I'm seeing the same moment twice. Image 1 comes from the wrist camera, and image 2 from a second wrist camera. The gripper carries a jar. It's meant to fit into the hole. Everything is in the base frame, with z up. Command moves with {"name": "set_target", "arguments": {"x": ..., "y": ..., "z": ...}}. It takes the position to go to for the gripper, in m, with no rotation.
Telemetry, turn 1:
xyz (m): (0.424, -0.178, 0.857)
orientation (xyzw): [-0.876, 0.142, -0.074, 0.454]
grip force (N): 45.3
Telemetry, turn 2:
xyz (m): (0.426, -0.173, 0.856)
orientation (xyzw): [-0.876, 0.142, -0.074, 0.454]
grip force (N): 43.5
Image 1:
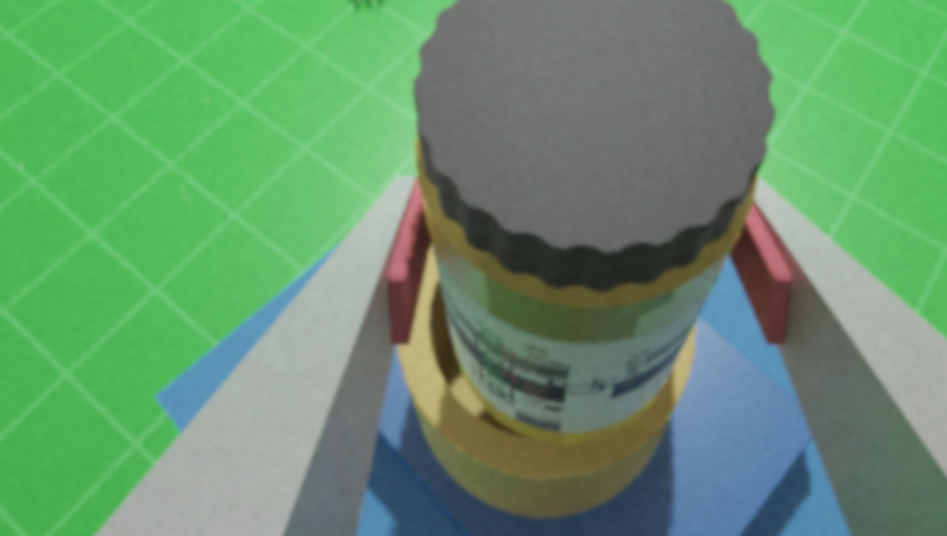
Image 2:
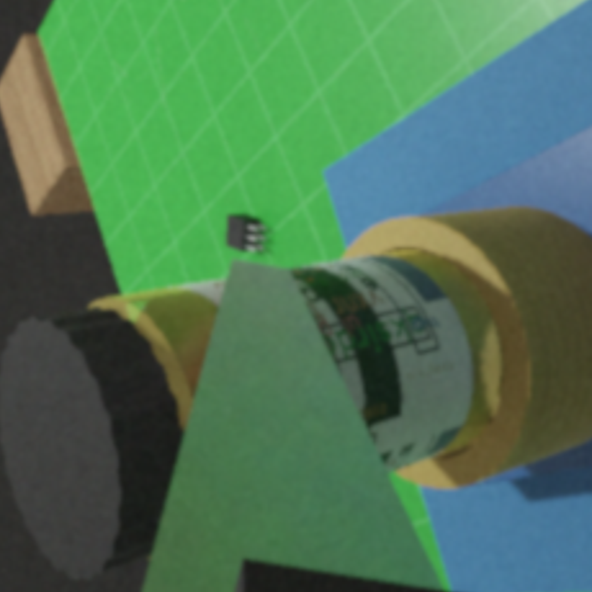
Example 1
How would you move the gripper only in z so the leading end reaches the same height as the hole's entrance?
{"name": "set_target", "arguments": {"x": 0.426, "y": -0.173, "z": 0.854}}
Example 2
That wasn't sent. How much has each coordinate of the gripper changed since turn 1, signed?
(0.002, 0.005, -0.001)
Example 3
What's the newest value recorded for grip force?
43.5 N
